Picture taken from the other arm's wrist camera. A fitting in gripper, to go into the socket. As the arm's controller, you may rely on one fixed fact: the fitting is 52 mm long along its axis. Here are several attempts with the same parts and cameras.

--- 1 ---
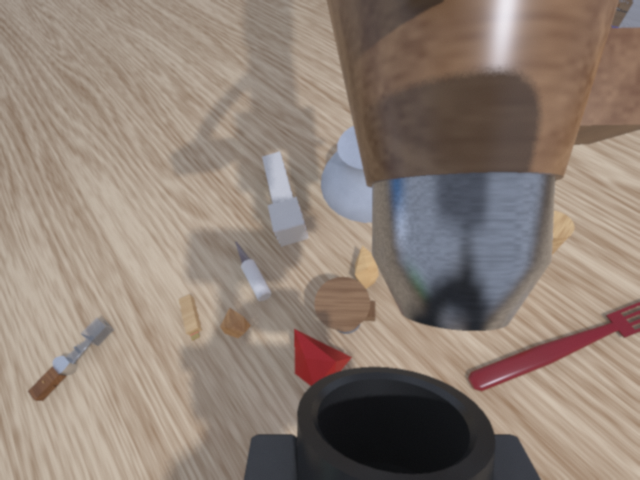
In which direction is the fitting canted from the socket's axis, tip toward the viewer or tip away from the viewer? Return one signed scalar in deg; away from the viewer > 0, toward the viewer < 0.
-2
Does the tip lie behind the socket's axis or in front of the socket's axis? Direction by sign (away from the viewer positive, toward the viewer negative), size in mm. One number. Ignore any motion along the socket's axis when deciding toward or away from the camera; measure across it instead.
-1.2
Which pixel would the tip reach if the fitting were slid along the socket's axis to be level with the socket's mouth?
[447, 426]
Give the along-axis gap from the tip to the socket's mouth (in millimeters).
19.0

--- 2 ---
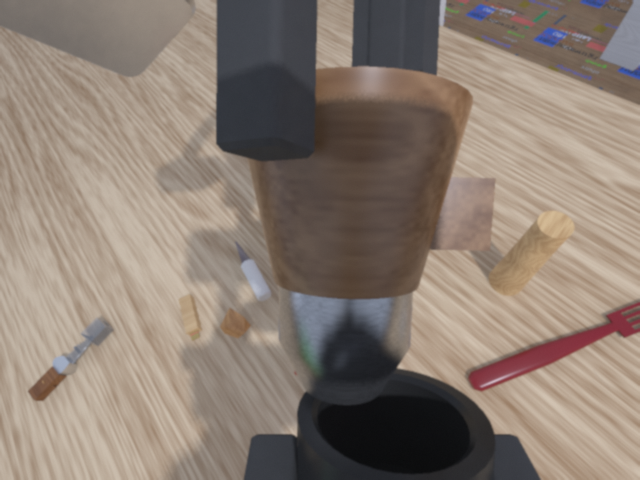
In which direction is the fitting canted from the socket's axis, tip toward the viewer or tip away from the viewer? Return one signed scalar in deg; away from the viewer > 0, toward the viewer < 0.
0
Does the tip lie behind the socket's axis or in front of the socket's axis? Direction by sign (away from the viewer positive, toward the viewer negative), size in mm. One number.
6.3
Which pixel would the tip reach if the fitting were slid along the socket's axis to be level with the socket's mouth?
[342, 387]
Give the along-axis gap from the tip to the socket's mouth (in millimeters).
1.4
